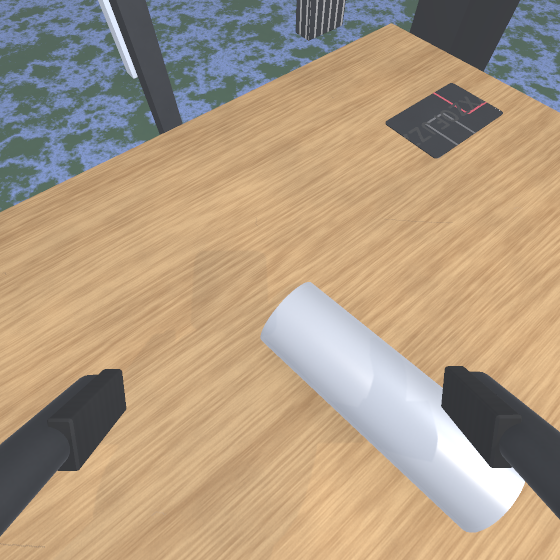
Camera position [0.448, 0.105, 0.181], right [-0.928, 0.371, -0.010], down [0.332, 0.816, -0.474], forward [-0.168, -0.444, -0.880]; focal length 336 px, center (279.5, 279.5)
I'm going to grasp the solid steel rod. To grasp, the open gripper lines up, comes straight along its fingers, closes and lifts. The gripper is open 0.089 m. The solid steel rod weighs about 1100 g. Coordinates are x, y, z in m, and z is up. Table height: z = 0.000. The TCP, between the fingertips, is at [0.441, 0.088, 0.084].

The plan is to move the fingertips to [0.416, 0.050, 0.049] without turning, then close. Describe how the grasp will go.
The fingers miss it, and close on air.
